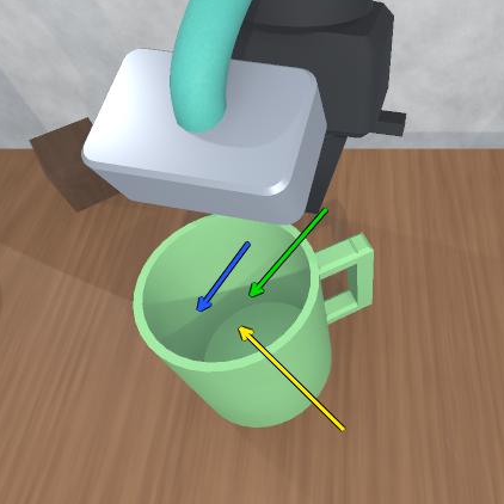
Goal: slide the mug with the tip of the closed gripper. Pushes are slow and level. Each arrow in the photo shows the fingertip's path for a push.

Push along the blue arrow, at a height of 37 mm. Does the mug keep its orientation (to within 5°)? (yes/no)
no
